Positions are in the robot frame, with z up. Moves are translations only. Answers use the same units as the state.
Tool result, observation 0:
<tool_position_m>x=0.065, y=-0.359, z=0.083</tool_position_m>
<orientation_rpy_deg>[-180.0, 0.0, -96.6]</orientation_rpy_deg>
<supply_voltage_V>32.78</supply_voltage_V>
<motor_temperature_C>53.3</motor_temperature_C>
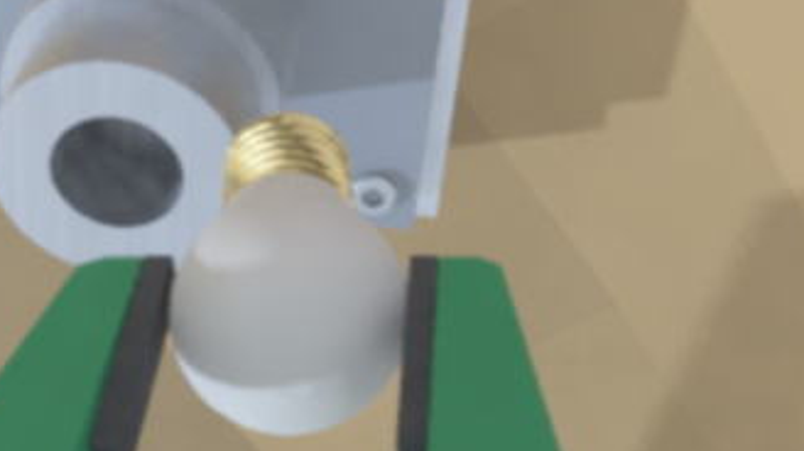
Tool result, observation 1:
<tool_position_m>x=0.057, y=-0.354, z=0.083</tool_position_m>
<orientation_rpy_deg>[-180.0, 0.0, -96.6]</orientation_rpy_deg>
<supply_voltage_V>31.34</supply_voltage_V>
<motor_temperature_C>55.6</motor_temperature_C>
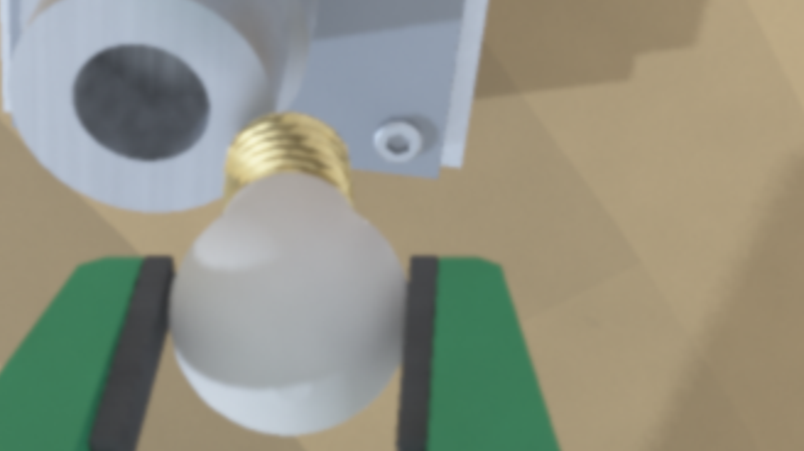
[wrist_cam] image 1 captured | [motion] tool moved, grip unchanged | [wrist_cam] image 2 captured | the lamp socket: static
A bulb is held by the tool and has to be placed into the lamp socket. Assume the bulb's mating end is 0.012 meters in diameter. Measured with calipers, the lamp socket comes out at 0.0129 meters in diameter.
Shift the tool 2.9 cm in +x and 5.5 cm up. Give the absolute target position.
x=0.086, y=-0.354, z=0.138
